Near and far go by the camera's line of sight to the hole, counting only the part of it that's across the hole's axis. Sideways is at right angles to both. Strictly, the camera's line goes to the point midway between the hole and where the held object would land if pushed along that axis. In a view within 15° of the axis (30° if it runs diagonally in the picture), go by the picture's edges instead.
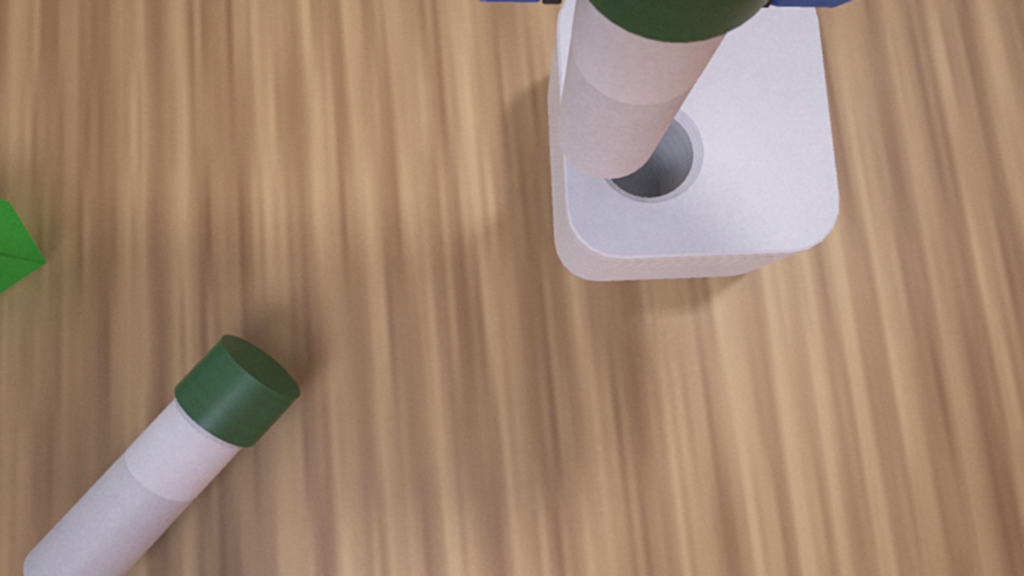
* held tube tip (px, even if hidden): [606, 133]
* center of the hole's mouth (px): [649, 150]
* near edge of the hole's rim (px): [628, 190]
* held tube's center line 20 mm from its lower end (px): [629, 71]
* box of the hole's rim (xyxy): [602, 106, 695, 195]
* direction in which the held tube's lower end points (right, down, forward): [0.02, 0.13, 0.99]
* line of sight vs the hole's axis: 25 degrees

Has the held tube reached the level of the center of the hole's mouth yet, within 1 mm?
no
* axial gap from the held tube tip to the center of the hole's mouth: 10.2 mm
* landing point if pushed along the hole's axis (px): [597, 155]
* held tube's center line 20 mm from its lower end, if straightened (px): [631, 71]
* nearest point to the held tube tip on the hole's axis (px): [664, 127]

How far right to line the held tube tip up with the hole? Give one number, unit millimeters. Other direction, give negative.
8.0

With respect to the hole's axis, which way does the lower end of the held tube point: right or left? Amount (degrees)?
right, 1 degree

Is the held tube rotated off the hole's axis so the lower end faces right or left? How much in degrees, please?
right, 1 degree

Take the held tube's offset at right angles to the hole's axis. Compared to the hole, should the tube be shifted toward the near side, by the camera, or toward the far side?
Toward the far side, 5.4 mm.
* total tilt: 1 degree
